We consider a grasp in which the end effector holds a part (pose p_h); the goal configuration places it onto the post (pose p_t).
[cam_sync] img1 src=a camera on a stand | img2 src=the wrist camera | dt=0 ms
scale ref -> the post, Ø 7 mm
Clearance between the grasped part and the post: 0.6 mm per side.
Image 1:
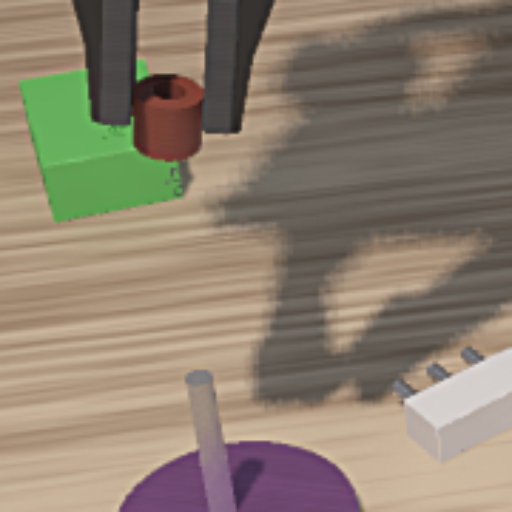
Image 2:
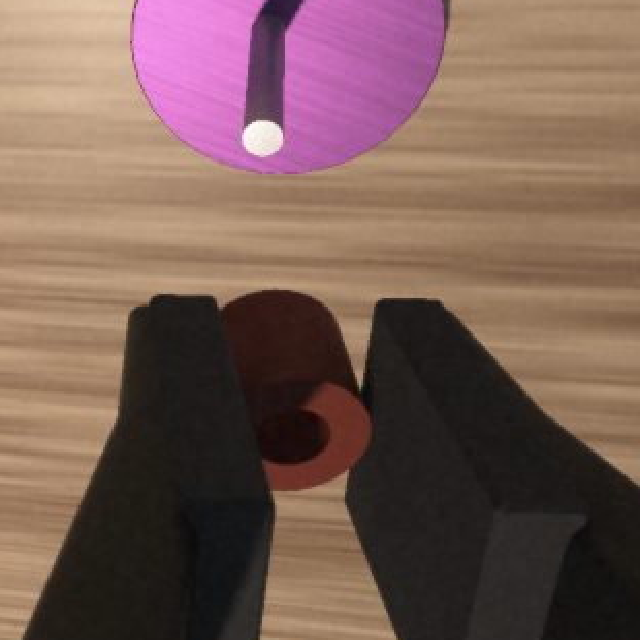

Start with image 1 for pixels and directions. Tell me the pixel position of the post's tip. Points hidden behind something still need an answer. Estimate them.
[198, 377]
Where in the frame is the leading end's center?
[166, 143]
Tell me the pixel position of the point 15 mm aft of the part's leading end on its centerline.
[168, 91]
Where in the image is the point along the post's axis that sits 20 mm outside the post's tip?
[187, 316]
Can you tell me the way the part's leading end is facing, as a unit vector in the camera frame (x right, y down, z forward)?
[-0.20, 0.79, 0.59]
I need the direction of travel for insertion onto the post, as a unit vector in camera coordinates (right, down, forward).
[-0.03, 0.77, 0.63]
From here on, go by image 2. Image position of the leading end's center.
[268, 343]
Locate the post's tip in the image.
[262, 138]
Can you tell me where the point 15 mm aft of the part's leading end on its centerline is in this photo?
[291, 436]
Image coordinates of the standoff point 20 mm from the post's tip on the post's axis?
[259, 200]
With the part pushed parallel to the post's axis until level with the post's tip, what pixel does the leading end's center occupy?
[276, 88]
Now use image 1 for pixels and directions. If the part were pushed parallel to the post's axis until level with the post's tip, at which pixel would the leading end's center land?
[204, 354]
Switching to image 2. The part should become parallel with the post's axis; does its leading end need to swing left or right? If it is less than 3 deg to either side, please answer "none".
right
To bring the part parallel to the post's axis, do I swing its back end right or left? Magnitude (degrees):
left, 10.0 deg
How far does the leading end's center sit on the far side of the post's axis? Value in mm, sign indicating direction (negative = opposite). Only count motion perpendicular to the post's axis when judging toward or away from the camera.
-9.6
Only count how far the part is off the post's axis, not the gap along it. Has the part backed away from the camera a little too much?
No
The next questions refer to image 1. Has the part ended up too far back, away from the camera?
Yes
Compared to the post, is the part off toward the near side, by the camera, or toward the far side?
Toward the far side, 9.4 mm.
